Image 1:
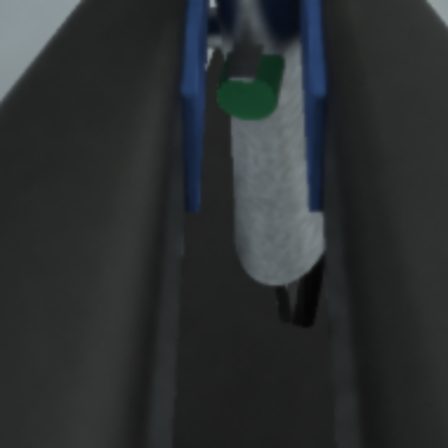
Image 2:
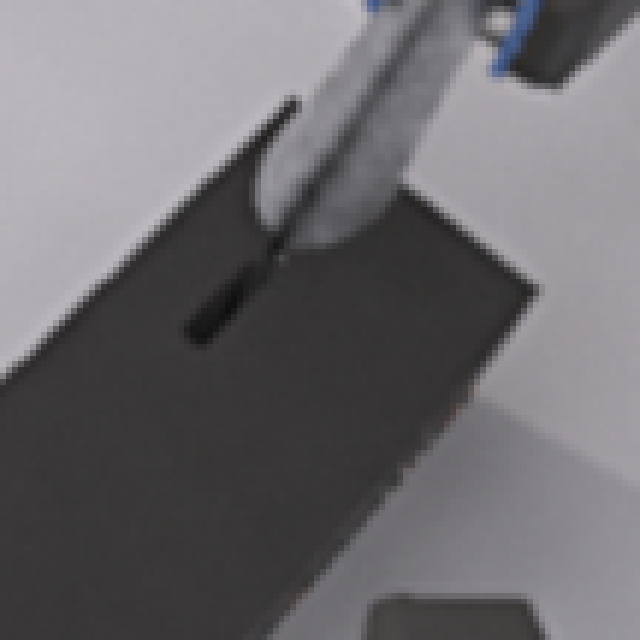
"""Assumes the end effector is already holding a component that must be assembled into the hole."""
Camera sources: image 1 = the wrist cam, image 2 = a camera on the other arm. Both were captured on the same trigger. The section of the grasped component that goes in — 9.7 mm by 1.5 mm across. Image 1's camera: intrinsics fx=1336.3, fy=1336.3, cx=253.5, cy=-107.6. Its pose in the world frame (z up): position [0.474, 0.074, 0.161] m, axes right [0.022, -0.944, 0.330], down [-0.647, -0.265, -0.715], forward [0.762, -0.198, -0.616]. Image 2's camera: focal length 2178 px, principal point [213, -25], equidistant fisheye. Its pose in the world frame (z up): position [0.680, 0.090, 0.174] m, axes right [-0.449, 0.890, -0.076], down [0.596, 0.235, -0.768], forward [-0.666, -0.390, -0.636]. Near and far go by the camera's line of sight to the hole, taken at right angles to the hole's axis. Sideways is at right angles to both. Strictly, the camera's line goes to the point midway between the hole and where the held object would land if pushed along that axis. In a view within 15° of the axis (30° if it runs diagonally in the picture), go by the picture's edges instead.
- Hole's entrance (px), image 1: [309, 289]
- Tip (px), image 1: [291, 289]
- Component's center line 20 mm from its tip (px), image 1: [278, 170]
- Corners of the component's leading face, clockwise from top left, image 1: [291, 256], [302, 257], [292, 323], [280, 322]
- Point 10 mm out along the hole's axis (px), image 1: [309, 236]
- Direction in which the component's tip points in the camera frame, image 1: [0.09, 0.81, 0.58]
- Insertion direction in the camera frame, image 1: [0.02, 0.80, 0.59]
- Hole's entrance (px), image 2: [226, 302]
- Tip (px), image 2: [292, 233]
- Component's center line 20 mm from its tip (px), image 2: [365, 120]
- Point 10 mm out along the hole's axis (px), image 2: [252, 247]
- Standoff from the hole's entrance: 7.0 mm
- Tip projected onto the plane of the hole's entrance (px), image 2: [273, 272]
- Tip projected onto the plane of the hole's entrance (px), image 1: [292, 326]
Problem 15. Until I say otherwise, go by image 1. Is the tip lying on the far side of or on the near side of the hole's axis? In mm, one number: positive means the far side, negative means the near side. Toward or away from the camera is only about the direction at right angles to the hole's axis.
-5.3
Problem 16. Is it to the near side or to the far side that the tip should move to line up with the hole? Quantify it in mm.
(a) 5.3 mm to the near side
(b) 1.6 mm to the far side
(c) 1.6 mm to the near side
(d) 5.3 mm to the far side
d
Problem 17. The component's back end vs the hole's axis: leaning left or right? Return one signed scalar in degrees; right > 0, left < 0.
-3.8
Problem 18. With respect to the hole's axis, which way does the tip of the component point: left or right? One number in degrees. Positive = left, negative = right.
-3.8
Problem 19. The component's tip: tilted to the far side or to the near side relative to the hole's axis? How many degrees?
0.6 degrees to the near side
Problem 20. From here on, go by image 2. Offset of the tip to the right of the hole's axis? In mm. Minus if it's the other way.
2.6
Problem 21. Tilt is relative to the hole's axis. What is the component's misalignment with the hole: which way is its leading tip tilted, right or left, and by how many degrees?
Left, 3.7 degrees
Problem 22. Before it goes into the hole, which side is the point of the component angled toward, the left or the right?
It's angled toward the left.
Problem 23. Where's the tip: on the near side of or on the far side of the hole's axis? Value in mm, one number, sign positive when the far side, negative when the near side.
5.1
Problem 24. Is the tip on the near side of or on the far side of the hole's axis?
Far side
